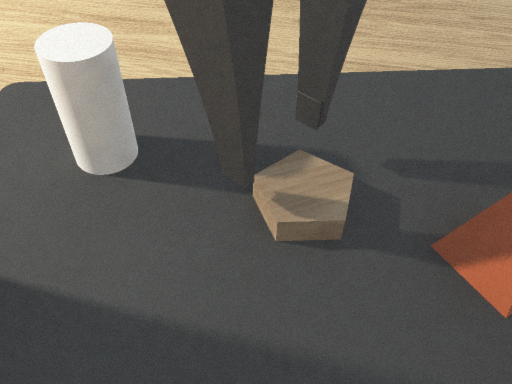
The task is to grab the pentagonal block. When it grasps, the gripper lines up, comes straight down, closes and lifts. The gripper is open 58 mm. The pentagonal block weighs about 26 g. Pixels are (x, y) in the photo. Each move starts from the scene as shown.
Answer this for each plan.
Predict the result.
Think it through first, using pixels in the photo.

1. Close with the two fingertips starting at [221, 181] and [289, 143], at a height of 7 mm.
Way in: clear.
Between the pads: nothing. They close 8 mm to the side of it.
Answer: The fingers miss it, and close on air.

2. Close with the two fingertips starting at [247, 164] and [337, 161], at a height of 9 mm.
Way in: clear.
The fingers overlap it by 8 mm from their tips.
They meet a corner or a slope.
That's too steep for friction to hold.
Answer: It slips out as the fingers close.

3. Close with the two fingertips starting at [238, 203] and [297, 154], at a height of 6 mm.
Way in: clear.
The fingers overlap it by 12 mm from their tips.
Width at the pads: 42 mm
Once gripped, the pads press on it about 20° from head-on.
Weight: about 26 g
Center of mass: [304, 196], 24 mm horizontally from the middle of where it's gripped
The pads can hold that.
Answer: It's held firmly, and lifts cleanly.

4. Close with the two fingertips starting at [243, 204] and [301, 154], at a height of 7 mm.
Way in: clear.
The fingers overlap it by 10 mm from their tips.
Width at the pads: 44 mm
Once gripped, the pads press on it about 20° from head-on.
Weight: about 26 g
Center of mass: [304, 196], 23 mm horizontally from the middle of where it's gripped
The pads can hold that.
Answer: It's held firmly, and lifts cleanly.

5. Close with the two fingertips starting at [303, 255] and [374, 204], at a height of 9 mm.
Way in: clear.
The fingers overlap it by 8 mm from their tips.
They only catch its edge, so the first finger pushes it aside.
Answer: A finger catches its edge, and pushes it aside.

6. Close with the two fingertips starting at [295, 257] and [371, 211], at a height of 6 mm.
Way in: clear.
The fingers overlap it by 11 mm from their tips.
They only catch its edge, so the first finger pushes it aside.
Answer: A finger catches its edge, and pushes it aside.

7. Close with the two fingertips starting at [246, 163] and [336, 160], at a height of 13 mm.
Way in: clear.
The fingers overlap it by 5 mm from their tips.
They meet a corner or a slope.
That's too steep for friction to hold.
Answer: It slips out as the fingers close.

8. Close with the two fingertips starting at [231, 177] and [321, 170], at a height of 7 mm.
Way in: a finger hits the pentagonal block at [326, 161].
Answer: A finger hits the pentagonal block on the way in.
